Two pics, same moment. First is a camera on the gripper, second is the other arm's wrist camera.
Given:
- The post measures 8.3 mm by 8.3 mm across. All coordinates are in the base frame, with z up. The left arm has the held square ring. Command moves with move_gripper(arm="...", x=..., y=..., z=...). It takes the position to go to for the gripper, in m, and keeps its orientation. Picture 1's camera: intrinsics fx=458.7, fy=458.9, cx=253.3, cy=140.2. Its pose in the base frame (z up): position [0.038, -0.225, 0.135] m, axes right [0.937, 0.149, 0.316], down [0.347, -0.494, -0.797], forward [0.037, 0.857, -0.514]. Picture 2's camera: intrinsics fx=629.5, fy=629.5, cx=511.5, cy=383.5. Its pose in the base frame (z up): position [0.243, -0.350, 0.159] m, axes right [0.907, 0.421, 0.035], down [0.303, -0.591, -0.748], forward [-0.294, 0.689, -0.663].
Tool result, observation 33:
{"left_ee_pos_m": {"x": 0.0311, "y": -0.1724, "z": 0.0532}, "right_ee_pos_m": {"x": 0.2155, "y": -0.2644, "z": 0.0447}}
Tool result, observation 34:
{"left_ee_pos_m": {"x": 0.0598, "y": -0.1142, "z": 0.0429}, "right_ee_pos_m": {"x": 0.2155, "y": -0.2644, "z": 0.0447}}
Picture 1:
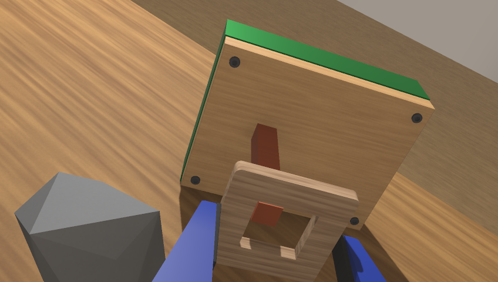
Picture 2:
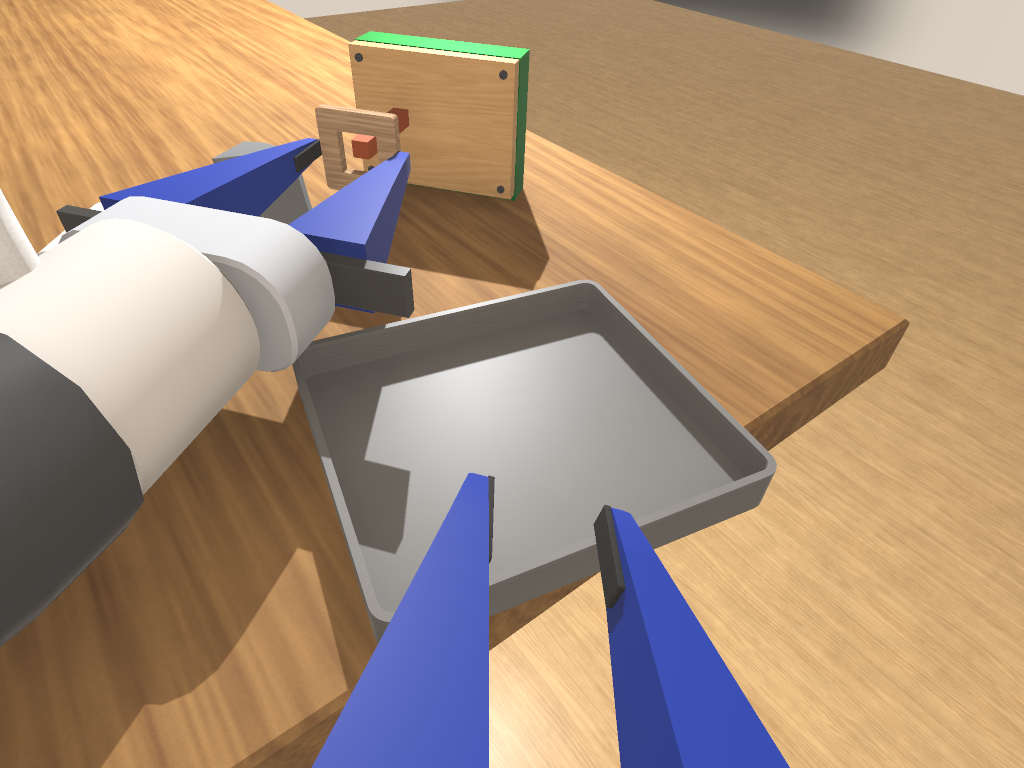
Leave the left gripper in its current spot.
move_gripper(arm="left", x=0.0598, y=-0.1142, z=0.0429)
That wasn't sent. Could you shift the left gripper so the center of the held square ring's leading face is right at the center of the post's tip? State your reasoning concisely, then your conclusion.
Now at {"x": 0.0598, "y": -0.1142, "z": 0.0429}
Move by {"x": -0.0034, "y": 0.0023, "z": -0.0008}
x: 0.0598 - 0.0034 = 0.0564
y: -0.1142 + 0.0023 = -0.1119
z: 0.0429 - 0.0008 = 0.0421
Final answer: move_gripper(arm="left", x=0.0564, y=-0.1119, z=0.0421)
